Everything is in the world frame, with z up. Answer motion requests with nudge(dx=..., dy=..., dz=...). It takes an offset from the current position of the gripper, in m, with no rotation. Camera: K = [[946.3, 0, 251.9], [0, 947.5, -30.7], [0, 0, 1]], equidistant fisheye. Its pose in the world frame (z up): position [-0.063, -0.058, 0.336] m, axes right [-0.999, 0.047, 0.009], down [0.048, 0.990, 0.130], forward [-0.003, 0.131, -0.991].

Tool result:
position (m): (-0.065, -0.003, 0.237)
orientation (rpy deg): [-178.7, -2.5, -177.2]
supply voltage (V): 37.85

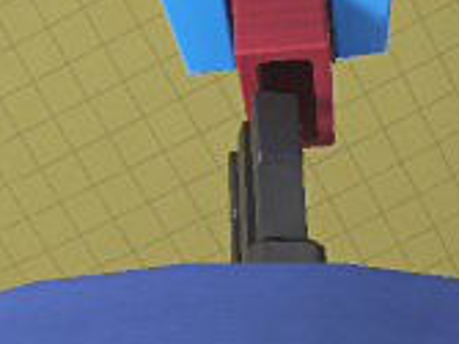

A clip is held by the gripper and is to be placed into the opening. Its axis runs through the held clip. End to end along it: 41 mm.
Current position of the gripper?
(-0.065, -0.003, 0.237)

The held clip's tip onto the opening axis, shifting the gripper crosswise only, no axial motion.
nudge(dx=-0.004, dy=-0.003, dz=0.002)

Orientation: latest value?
[-178.7, -2.5, -177.2]
